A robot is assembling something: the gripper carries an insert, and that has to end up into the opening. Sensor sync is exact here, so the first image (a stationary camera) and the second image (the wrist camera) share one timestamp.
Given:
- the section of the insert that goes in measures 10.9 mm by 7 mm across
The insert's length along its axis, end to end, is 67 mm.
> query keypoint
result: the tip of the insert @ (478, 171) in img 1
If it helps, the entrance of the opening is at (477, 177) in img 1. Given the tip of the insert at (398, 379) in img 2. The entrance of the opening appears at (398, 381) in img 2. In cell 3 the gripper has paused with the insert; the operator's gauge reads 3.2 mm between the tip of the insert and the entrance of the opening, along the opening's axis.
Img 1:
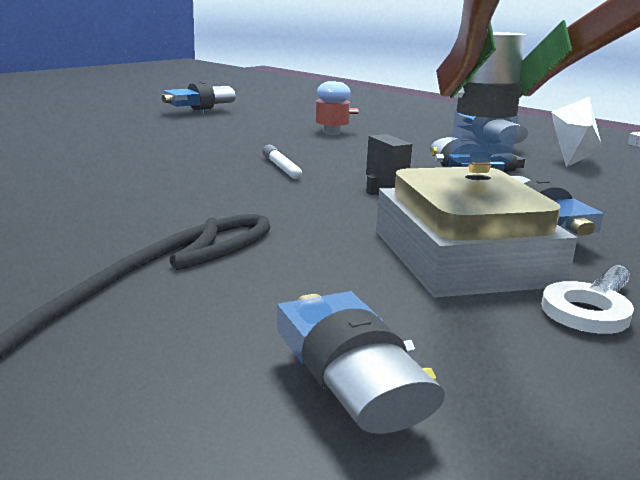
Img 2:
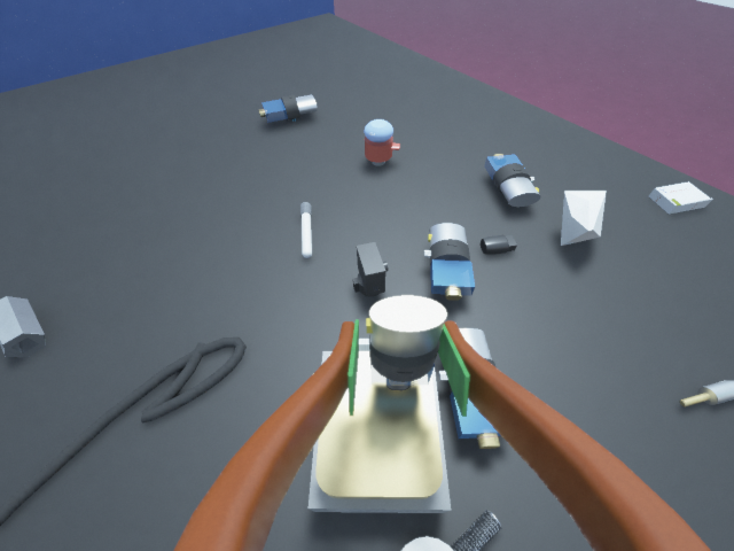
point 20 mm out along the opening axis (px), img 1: (483, 138)
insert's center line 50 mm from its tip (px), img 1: (492, 69)
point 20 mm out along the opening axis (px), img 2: (400, 366)
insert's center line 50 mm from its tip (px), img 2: (405, 334)
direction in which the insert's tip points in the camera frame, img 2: [0.02, 0.61, 0.79]
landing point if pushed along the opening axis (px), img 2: (398, 381)
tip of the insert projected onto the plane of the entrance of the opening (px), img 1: (477, 177)

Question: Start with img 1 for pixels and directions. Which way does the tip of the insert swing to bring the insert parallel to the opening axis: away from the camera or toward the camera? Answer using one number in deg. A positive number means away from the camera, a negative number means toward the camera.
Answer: 0

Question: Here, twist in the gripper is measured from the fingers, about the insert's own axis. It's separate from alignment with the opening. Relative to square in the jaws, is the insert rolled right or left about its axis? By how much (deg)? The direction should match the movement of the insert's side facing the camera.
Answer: 0°

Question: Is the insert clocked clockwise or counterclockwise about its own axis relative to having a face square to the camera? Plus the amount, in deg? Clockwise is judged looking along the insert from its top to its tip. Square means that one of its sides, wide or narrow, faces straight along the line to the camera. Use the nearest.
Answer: counterclockwise, 29°

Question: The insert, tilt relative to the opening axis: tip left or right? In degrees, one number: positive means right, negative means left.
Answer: 0

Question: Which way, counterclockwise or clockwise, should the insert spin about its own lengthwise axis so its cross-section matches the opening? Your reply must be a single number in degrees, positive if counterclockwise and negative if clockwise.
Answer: 0
